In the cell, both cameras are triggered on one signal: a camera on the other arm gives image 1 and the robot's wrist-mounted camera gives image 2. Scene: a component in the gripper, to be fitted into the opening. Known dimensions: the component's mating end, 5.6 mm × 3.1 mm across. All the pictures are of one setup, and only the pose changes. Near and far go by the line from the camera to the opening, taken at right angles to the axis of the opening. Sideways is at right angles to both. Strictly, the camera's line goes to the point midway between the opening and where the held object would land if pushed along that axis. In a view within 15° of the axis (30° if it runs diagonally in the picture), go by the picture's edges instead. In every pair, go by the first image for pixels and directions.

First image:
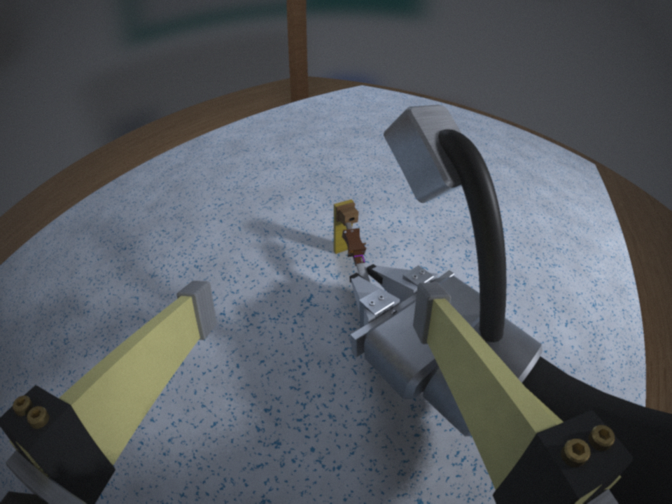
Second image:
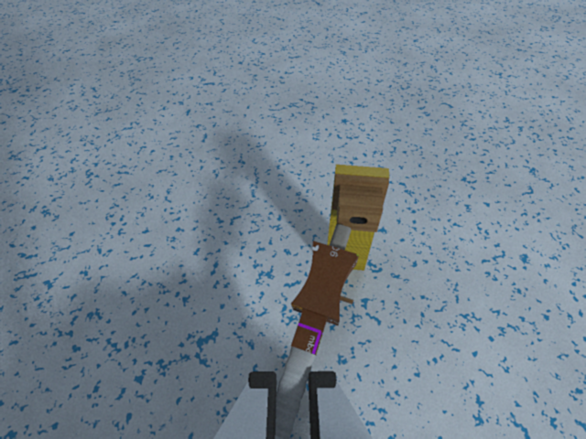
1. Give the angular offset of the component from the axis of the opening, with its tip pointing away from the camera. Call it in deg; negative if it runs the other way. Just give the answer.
-6

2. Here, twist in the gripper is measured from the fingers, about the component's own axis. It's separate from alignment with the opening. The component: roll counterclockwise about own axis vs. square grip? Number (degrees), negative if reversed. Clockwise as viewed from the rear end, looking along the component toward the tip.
4

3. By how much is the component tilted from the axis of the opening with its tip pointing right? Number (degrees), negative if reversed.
19
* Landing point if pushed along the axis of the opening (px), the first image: [347, 222]

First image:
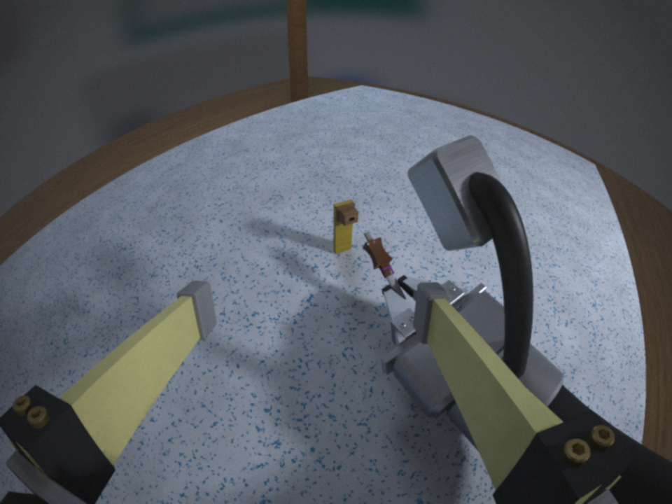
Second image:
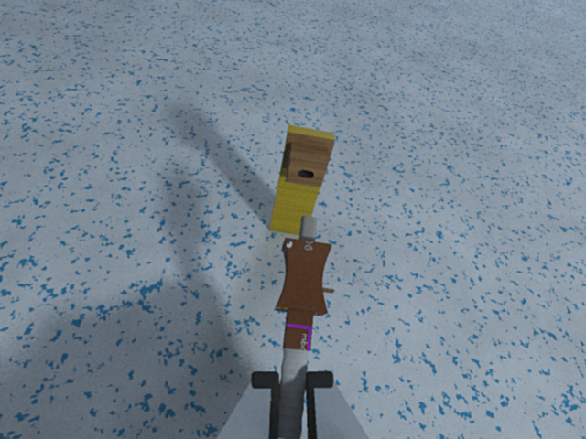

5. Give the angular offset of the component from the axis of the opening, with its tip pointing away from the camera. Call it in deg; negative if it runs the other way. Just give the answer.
-19

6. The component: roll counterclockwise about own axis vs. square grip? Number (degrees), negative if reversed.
-8

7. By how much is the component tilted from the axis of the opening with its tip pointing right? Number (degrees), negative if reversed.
11
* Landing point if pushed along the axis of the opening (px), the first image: [353, 218]

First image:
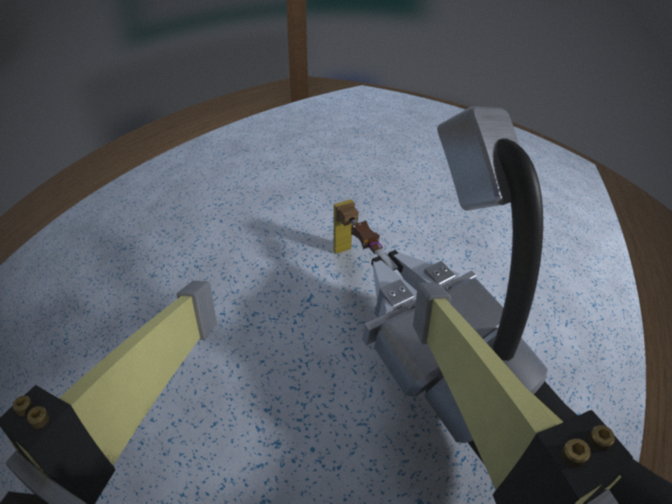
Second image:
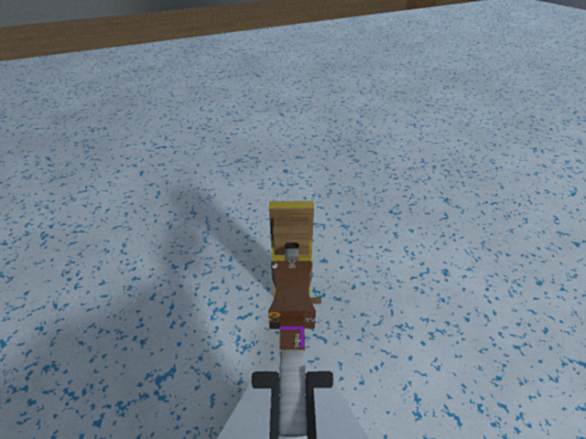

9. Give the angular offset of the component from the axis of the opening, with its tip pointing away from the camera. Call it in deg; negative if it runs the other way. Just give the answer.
0

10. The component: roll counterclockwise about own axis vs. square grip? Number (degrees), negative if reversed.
0

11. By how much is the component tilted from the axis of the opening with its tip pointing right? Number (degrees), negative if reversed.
0
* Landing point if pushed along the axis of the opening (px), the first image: [351, 219]

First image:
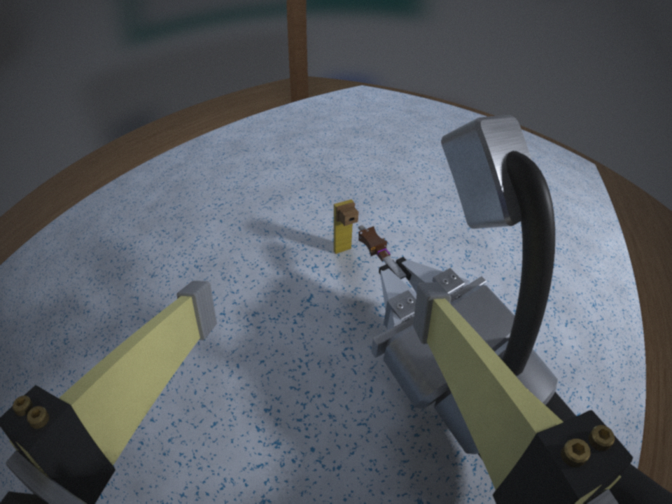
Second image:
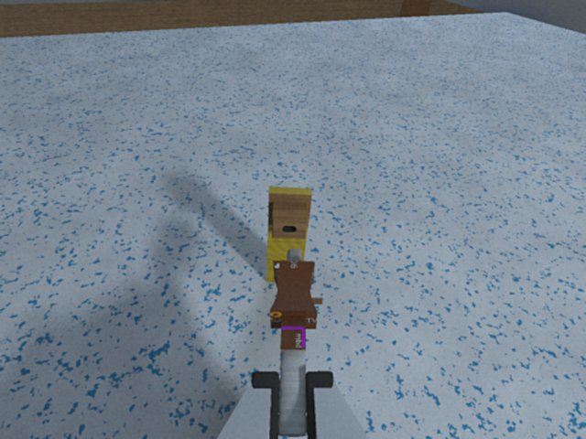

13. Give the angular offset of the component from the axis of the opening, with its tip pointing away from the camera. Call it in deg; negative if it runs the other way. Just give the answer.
1

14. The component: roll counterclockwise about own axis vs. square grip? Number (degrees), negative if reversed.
0

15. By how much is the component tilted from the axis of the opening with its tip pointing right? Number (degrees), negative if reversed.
1
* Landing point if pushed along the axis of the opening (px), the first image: [353, 218]
